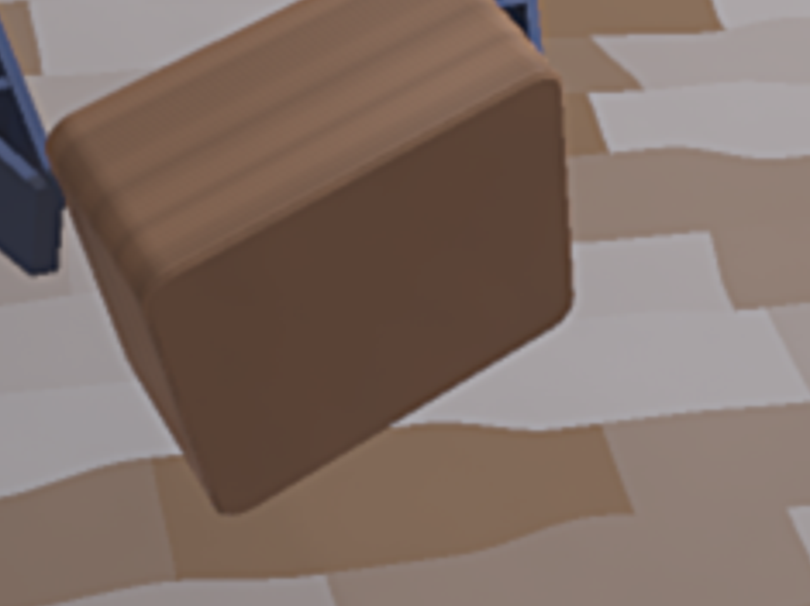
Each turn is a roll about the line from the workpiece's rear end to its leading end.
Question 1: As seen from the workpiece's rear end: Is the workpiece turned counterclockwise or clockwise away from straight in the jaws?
Clockwise
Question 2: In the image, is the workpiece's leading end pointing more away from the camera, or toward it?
Toward
